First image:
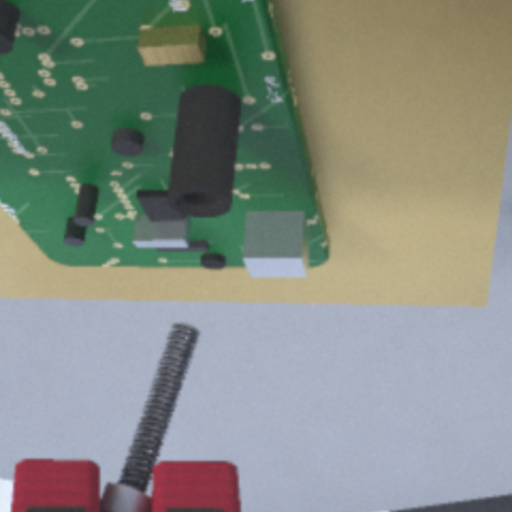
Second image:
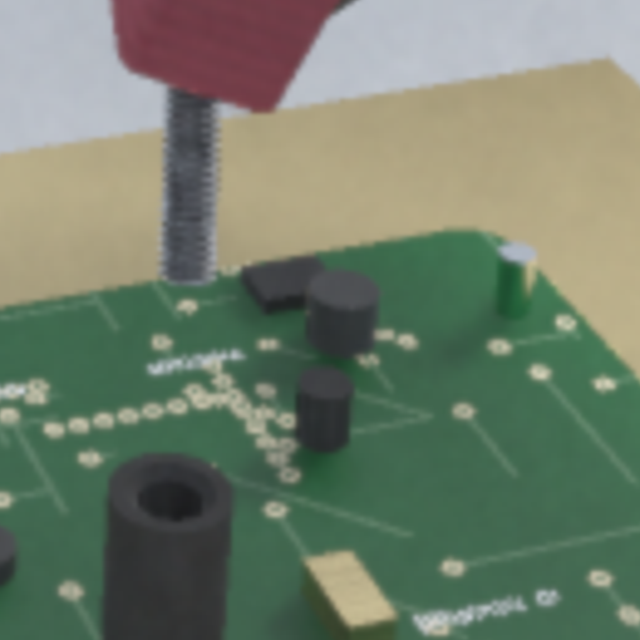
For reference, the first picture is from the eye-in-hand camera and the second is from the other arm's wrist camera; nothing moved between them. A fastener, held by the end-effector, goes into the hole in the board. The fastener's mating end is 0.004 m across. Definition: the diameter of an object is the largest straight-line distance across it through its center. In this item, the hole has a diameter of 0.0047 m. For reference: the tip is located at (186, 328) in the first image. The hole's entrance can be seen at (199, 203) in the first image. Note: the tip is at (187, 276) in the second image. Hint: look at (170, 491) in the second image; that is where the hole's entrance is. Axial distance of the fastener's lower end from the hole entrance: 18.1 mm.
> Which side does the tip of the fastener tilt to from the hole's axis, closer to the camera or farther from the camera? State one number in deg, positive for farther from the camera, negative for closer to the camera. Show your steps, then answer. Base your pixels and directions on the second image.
If it were straight, the fastener would be seen about 56° from end-on
It's seen about 68° from end-on
Its tail end leans 68 - 56 = 12° farther from the camera, so its tip points closer to the camera
Final answer: -12
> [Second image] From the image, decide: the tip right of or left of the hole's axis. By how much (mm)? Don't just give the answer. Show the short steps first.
Tip at (187, 276), hole at (170, 491)
Gap along the axis ≈ 18.1 mm
Pushed straight in, it lands at (174, 492)
Its miss has a component of 3.6 px right
Scale that way ≈ 14.21 px/mm
Offset = 3.6 / 14.21 = 0.3 mm
Final answer: Right, 0.3 mm
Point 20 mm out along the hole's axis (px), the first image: (183, 342)
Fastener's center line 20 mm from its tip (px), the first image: (135, 477)
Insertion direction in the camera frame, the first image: [0.13, -0.91, 0.40]
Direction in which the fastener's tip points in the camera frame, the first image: [0.33, -0.86, 0.38]
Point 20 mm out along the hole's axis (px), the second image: (184, 251)
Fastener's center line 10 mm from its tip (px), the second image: (191, 136)
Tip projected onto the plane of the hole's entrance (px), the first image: (200, 202)
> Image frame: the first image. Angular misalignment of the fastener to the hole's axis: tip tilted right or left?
Right
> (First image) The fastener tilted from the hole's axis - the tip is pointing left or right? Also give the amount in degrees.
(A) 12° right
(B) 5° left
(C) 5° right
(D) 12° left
A
